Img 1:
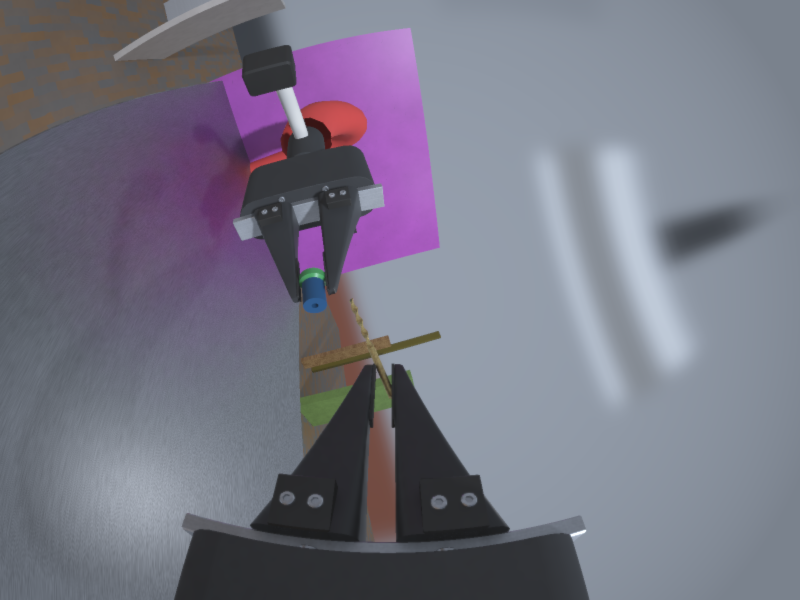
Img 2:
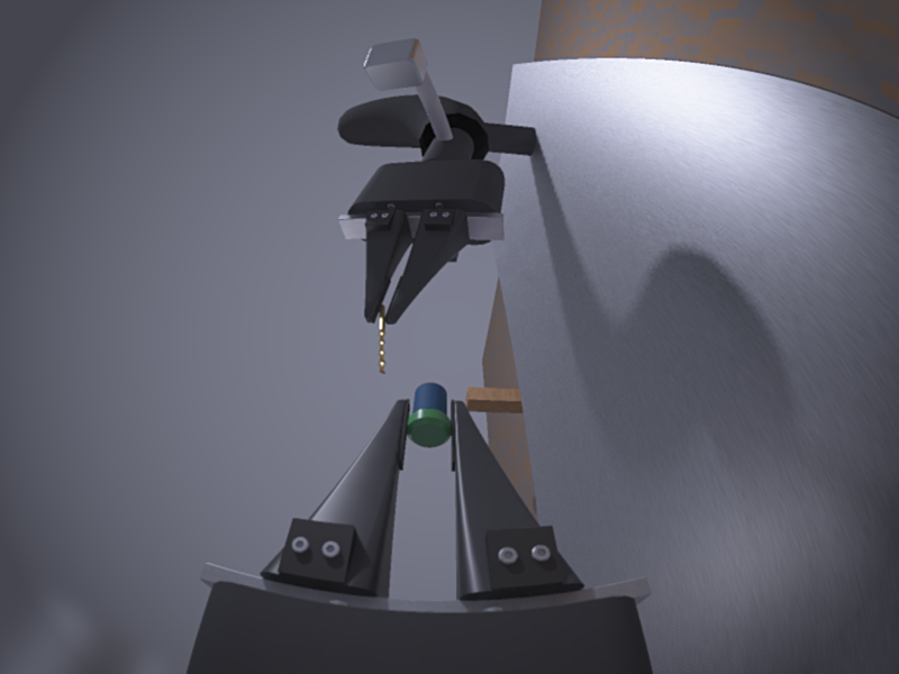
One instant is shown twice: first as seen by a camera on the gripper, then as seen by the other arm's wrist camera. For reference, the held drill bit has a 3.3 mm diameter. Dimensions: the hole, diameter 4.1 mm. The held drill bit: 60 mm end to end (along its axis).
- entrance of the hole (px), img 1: (315, 305)
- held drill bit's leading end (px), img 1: (351, 300)
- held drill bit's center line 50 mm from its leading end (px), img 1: (384, 378)
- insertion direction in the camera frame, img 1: [-0.24, -0.77, 0.60]
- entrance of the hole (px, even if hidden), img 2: (430, 395)
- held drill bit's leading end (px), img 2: (382, 372)
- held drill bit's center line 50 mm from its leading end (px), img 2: (382, 315)
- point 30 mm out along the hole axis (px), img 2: (433, 355)
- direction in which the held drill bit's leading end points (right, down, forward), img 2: [0.16, 0.54, -0.83]
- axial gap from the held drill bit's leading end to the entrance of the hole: 7.0 mm
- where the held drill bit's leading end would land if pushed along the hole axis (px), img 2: (379, 382)
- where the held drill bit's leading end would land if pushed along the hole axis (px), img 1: (349, 290)
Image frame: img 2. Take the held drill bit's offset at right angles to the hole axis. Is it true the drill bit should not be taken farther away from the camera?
No
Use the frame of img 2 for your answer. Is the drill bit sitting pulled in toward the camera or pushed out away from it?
Pulled in toward the camera, 2.7 mm.
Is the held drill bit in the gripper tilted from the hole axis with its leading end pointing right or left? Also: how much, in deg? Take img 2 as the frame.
right, 9.0°
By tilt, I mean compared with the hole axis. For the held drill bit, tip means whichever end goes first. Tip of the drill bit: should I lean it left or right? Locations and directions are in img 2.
Left.
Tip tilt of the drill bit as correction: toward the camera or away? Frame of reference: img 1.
As correction, the tip should be tilted 3.2° toward the camera.
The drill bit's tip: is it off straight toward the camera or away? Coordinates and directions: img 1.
Away, by 3.2°.
